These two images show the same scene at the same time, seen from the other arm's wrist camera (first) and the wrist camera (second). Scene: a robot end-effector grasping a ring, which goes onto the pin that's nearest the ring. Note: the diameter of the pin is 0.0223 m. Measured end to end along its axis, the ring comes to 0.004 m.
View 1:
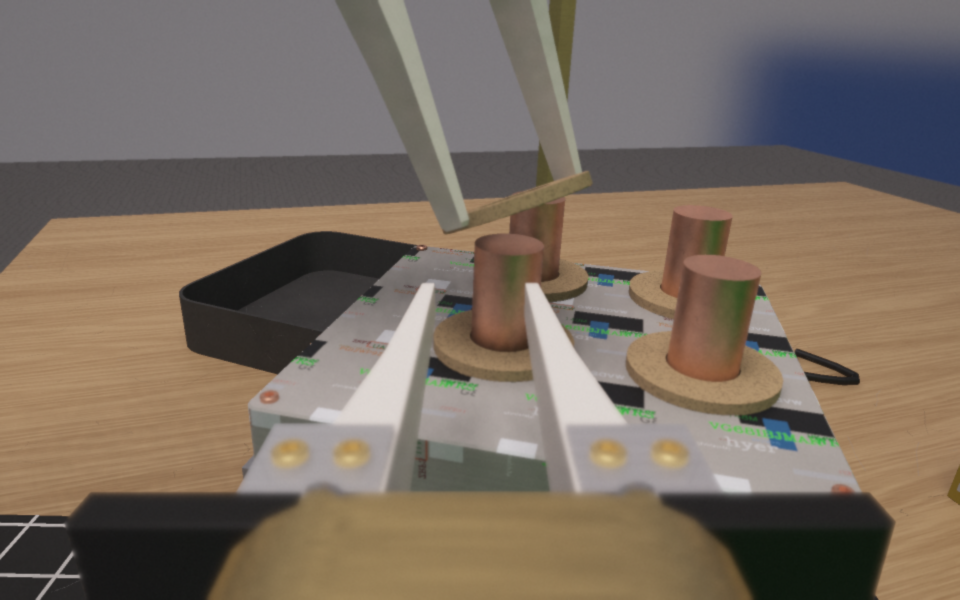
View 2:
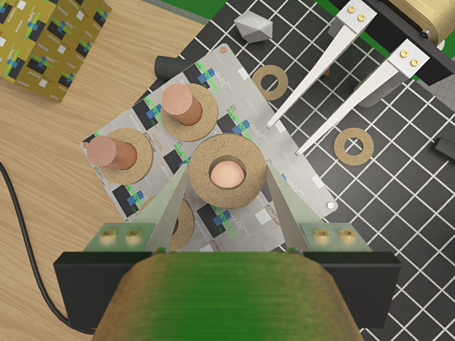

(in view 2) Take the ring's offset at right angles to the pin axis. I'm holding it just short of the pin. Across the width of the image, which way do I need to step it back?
To the left.
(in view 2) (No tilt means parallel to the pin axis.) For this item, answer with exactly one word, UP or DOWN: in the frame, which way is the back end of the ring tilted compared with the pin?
DOWN
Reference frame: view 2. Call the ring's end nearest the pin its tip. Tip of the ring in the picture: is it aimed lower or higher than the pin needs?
higher
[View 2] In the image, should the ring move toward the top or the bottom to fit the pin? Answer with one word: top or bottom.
bottom
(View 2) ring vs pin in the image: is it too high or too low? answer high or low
high
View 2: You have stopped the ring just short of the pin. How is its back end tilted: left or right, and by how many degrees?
Right, 6°
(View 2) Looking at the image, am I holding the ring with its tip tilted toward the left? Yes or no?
Yes
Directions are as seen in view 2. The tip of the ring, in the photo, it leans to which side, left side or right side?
left
